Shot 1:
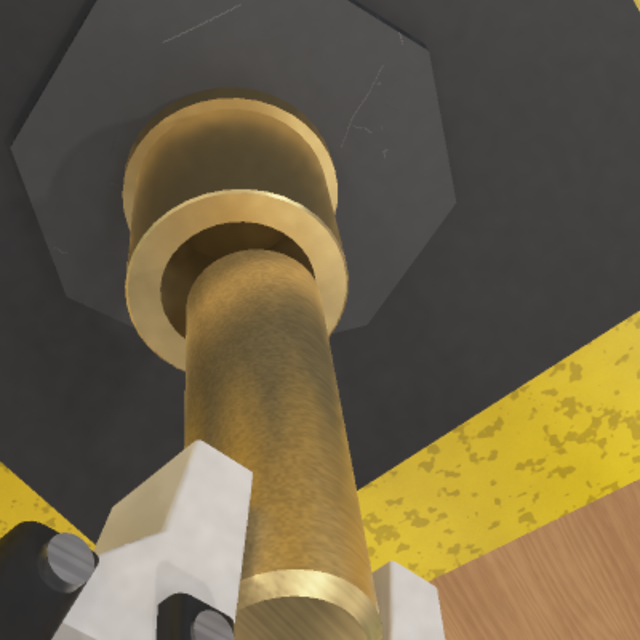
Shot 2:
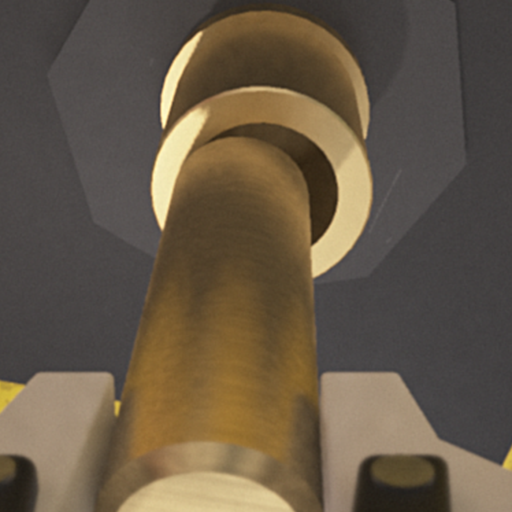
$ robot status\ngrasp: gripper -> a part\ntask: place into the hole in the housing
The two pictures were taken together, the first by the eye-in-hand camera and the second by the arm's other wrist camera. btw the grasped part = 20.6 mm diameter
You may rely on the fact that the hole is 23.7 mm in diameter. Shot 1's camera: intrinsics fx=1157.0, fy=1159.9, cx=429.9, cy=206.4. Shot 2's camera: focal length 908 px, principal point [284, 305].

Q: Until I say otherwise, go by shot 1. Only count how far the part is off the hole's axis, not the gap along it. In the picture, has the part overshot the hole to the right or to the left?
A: It has overshot to the right.
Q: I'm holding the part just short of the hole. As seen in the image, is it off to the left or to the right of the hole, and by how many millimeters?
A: To the right, 2.2 mm
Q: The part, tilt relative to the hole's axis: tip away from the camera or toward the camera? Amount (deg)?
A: 0 deg
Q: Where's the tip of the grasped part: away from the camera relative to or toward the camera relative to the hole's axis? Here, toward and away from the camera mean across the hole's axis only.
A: away
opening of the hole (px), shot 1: [239, 290]
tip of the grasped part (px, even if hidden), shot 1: [254, 302]
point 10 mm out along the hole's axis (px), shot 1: [241, 324]
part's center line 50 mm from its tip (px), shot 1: [273, 522]
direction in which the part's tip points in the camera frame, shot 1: [-0.18, -0.44, 0.88]
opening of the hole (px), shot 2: [261, 196]
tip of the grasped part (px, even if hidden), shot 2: [241, 196]
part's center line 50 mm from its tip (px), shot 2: [221, 400]
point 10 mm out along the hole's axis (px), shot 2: [260, 226]
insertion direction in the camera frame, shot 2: [0.00, -0.54, 0.84]
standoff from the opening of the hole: 0.2 mm
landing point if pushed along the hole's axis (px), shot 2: [241, 195]
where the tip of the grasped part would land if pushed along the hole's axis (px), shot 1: [254, 301]
